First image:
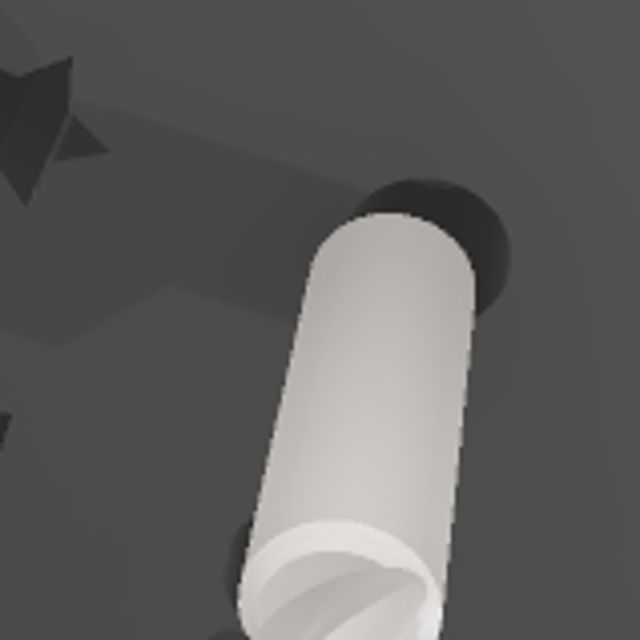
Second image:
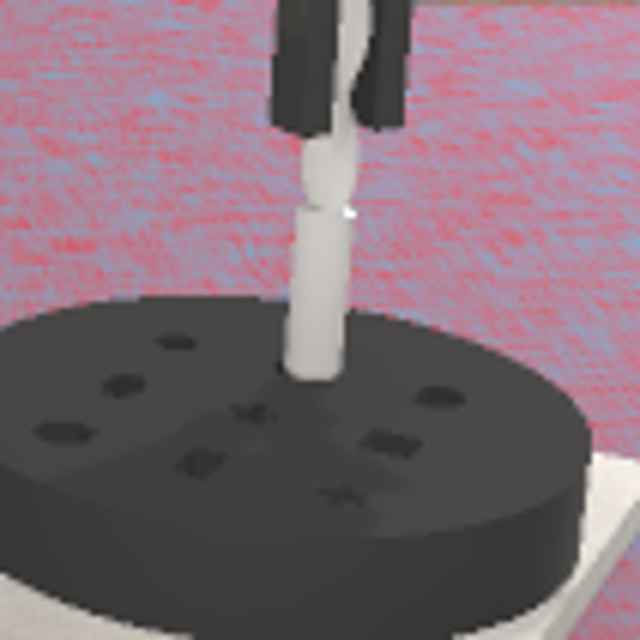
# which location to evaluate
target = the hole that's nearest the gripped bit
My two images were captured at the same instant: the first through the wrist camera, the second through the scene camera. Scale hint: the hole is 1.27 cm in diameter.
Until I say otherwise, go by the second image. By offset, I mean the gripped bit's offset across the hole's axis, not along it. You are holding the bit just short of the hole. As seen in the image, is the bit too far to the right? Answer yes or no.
Yes
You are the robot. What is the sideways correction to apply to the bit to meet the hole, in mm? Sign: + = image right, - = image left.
-2.0 mm
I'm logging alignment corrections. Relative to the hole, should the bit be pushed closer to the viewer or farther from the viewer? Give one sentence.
It should be pushed farther from the viewer.
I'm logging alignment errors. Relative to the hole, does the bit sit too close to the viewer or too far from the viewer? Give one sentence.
It sits too close to the viewer.
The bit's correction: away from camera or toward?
Away from the camera.
